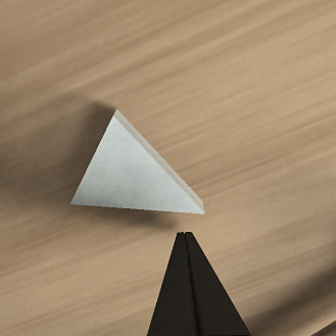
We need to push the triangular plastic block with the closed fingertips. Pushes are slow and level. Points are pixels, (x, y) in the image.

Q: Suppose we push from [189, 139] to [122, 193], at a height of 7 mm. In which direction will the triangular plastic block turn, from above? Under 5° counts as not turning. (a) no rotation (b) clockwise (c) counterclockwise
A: b
